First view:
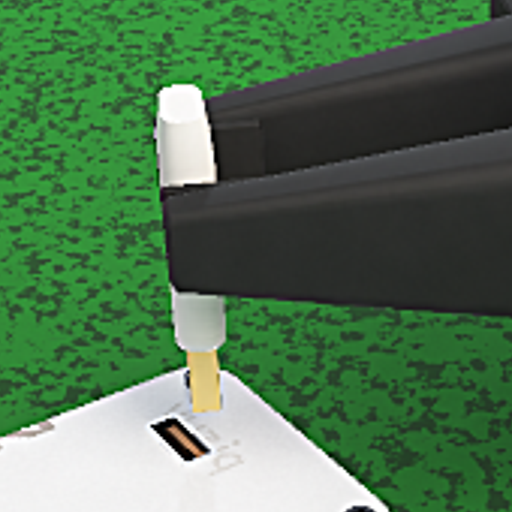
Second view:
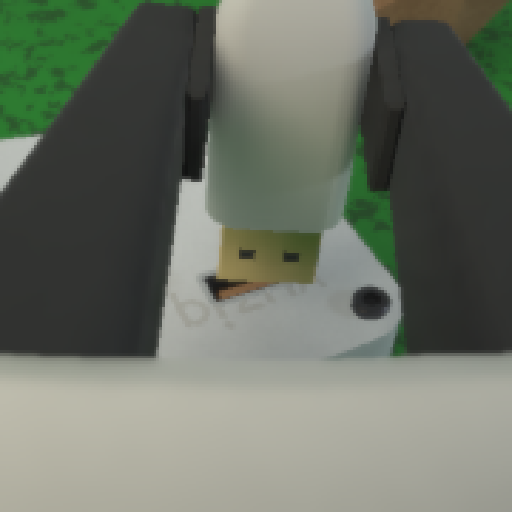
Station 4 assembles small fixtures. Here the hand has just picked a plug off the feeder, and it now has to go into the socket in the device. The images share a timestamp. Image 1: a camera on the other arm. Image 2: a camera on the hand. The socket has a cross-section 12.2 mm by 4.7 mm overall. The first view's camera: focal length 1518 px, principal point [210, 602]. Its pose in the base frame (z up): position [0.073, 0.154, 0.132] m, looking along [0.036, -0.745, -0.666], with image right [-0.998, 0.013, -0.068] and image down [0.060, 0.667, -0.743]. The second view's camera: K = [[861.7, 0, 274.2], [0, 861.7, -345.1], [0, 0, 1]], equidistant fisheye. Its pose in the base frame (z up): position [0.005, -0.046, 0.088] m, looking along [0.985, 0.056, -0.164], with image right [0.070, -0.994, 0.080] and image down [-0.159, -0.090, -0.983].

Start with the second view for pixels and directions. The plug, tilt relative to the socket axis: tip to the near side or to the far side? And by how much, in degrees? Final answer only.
0 degrees
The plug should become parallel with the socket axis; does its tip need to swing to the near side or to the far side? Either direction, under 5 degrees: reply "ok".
ok
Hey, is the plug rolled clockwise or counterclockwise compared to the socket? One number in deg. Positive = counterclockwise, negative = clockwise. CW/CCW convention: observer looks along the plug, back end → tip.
-27
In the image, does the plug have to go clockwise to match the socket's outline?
No.
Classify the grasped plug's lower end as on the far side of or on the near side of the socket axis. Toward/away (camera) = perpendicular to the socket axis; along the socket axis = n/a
near side
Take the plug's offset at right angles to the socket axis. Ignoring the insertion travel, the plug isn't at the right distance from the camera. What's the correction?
Move it farther from the camera.
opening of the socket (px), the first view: [180, 439]
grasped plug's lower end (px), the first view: [204, 391]
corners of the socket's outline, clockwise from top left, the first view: [149, 426], [173, 416], [212, 452], [186, 462]
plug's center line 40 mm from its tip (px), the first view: [184, 152]
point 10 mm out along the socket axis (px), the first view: [174, 386]
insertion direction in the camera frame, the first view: [0.07, 0.74, 0.67]
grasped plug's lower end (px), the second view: [265, 270]
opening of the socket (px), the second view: [250, 278]
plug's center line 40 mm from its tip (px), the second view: [296, 26]
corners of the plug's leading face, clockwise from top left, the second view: [219, 254], [312, 260], [313, 285], [216, 279]
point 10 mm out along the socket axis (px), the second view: [255, 232]
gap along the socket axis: 0.0076 m
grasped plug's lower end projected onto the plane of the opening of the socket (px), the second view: [261, 304]
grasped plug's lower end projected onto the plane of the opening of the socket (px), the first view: [208, 430]
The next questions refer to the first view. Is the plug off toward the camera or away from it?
away
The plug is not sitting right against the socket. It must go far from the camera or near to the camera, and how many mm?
Near to the camera, by 1.6 mm.
